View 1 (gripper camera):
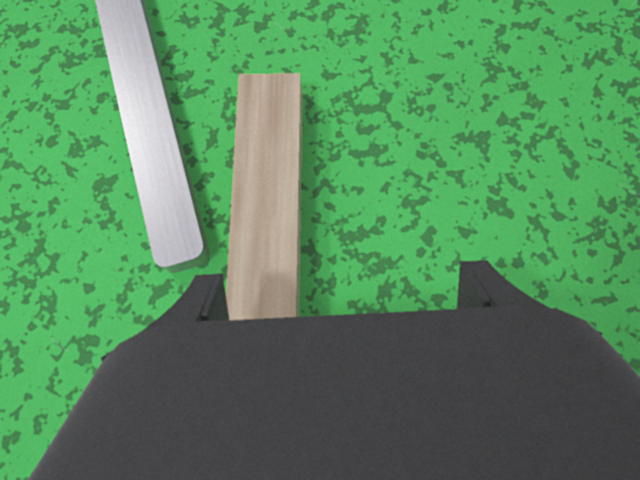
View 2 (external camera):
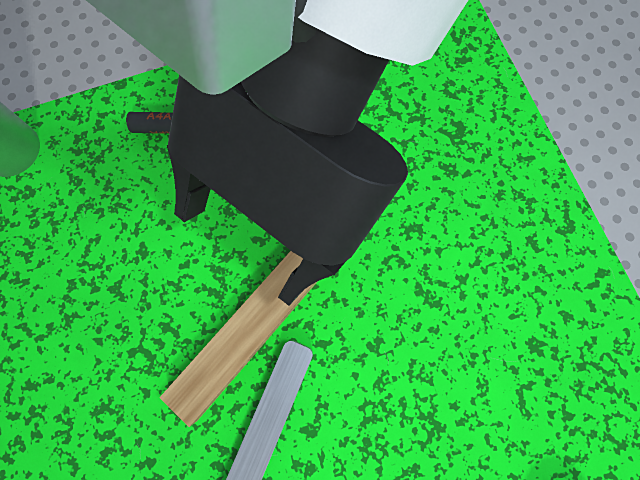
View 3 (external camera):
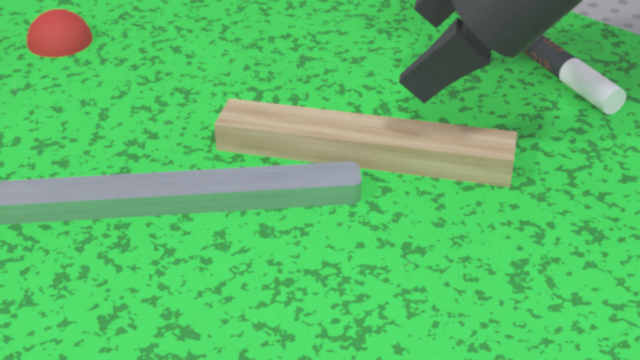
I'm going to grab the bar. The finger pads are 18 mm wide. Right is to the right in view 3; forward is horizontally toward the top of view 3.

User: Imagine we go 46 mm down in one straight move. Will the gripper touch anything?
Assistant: Yes.
